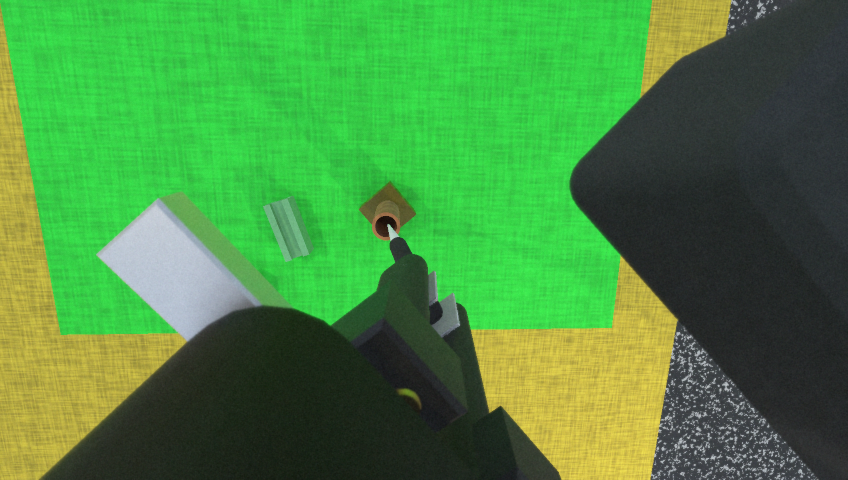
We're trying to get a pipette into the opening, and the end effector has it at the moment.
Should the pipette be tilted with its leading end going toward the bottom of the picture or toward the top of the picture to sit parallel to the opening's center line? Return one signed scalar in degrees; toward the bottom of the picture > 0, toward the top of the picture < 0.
4

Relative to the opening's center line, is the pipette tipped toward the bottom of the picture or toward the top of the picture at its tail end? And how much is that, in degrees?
4° down

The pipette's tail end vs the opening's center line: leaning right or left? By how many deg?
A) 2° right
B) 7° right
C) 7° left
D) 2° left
B

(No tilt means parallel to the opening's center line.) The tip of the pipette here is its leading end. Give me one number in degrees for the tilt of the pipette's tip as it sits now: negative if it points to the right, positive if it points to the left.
+7°

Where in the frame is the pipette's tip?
(388, 225)

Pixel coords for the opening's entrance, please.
(386, 226)

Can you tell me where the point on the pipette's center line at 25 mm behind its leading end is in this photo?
(394, 237)

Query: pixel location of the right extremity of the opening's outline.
(396, 226)

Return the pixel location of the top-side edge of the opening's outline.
(385, 215)

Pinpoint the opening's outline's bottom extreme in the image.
(386, 237)

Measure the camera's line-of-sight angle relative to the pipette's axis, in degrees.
16

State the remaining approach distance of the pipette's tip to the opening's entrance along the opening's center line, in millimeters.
Can't tell exactly when looking along the axis: probably 0 to 23 mm. A look from the side would help.

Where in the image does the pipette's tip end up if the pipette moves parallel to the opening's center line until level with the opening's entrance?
(388, 224)

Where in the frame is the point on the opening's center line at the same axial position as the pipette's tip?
(386, 227)
